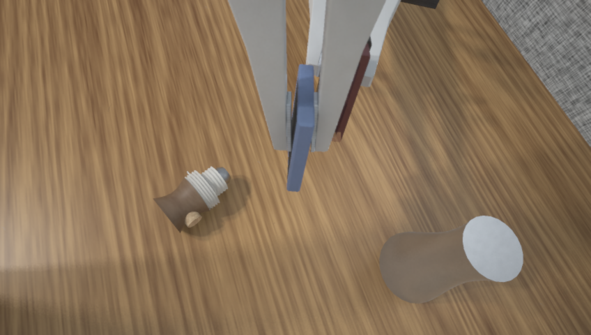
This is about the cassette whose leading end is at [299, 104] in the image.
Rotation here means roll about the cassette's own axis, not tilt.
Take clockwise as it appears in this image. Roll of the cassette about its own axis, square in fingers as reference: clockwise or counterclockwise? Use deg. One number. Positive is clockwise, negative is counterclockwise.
5.8
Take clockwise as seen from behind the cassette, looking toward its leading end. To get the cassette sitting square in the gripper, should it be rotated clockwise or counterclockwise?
counterclockwise
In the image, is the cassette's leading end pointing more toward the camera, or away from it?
away
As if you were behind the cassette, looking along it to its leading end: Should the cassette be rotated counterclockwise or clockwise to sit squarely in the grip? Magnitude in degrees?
5.8 degrees counterclockwise
